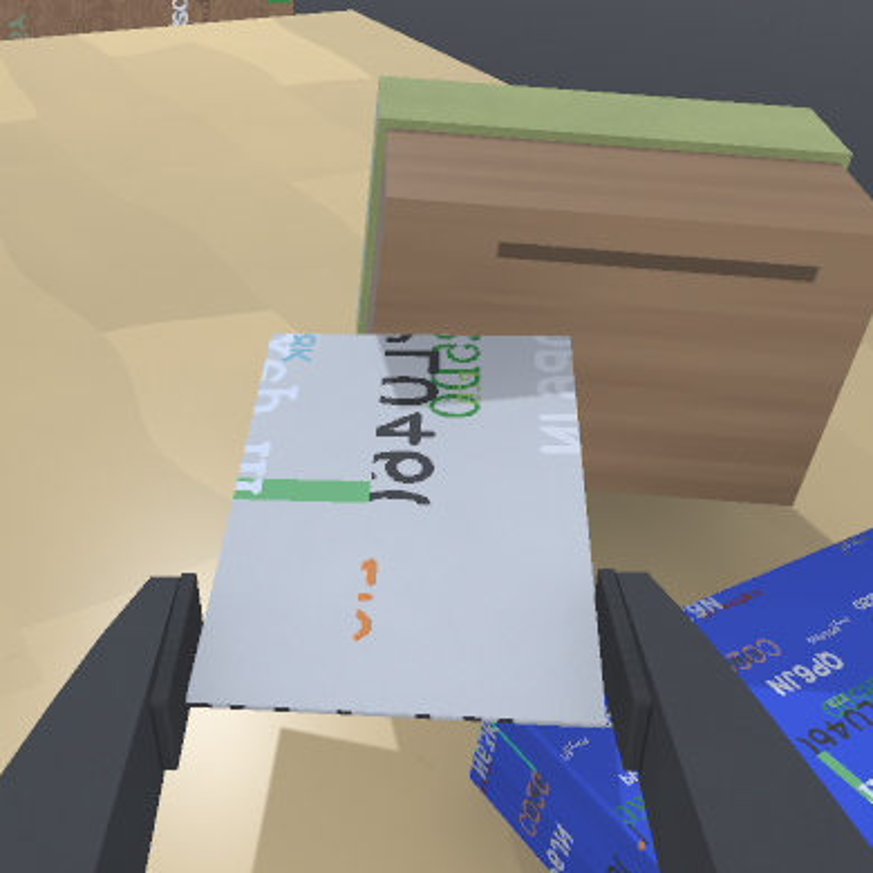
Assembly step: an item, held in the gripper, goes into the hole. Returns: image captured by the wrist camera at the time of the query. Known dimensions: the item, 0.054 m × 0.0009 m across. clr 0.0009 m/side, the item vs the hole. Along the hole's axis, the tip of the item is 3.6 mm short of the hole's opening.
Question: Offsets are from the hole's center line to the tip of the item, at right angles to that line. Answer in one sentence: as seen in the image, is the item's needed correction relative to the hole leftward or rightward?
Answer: Its needed correction is rightward.

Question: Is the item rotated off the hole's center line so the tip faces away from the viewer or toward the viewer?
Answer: toward

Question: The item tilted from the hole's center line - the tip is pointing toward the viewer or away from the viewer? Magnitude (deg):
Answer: toward, 5°

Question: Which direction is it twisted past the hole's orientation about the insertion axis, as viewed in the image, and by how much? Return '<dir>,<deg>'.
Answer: counterclockwise,6

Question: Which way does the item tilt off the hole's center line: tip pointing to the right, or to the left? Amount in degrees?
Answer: right, 5°

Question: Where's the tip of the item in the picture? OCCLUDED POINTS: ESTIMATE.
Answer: [418, 336]

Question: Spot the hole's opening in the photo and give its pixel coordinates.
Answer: [657, 263]

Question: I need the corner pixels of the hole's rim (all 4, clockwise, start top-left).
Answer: [500, 243], [819, 268], [814, 283], [497, 258]

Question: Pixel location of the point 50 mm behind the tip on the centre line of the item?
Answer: [404, 524]

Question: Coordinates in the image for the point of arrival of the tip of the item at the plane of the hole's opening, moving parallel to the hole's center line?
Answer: [418, 327]
